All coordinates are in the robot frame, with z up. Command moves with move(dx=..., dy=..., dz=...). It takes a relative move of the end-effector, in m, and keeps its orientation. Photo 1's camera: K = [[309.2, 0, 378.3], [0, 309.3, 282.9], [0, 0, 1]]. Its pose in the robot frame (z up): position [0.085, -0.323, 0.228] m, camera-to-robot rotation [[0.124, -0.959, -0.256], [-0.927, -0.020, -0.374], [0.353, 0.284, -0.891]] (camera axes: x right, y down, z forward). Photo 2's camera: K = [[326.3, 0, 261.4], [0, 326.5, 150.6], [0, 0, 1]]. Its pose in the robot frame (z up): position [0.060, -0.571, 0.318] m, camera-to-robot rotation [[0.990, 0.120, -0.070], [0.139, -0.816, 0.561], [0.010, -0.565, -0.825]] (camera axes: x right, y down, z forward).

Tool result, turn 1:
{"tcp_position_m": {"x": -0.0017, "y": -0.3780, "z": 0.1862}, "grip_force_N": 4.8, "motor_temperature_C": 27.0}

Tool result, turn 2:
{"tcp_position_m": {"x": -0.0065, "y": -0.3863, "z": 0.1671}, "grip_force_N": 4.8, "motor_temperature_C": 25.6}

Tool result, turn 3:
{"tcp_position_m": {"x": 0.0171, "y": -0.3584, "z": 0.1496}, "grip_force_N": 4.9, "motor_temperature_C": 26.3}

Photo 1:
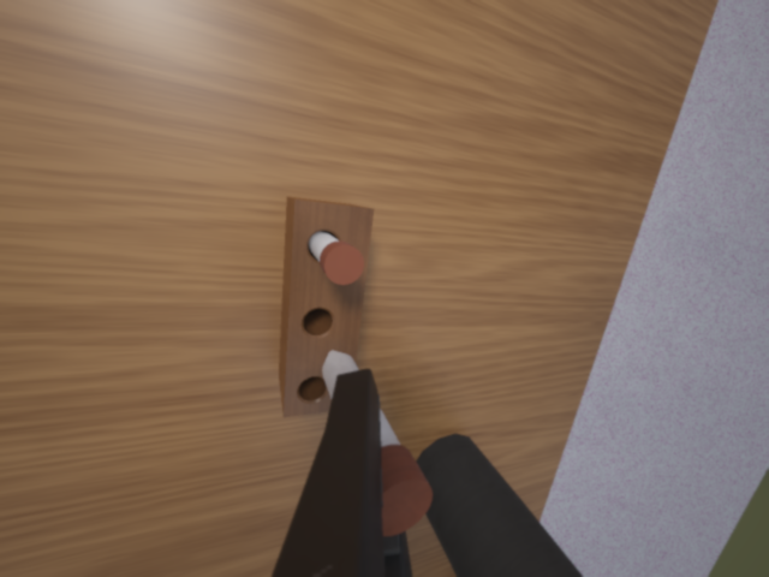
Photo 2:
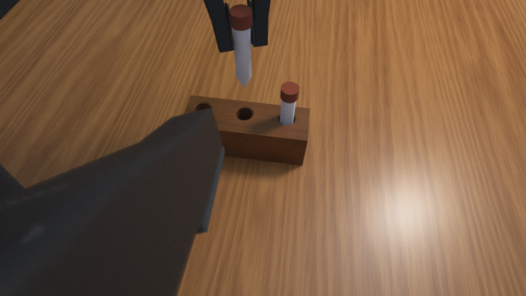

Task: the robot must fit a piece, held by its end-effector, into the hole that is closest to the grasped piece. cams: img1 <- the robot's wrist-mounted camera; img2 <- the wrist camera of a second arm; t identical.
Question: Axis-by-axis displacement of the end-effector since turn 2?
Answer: {"x": 0.0236, "y": 0.0279, "z": -0.0175}
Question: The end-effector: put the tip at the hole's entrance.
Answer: move(dx=-0.0012, dy=-0.0006, dz=-0.0377)
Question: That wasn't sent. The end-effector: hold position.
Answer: move(dx=0.0000, dy=0.0000, dz=0.0000)
